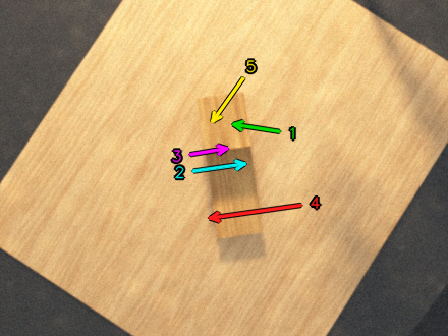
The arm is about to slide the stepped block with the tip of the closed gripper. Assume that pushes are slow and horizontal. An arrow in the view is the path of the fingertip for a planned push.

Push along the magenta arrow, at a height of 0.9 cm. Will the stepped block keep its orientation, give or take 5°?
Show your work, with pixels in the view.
The push goes from [190, 154] to [226, 148].
In the view, it goes mostly right.
The center of mass is at [228, 147].
The push's line passes through the center of mass.
Pushing right, through the center of mass, slides it with almost no turn.
Answer: Yes
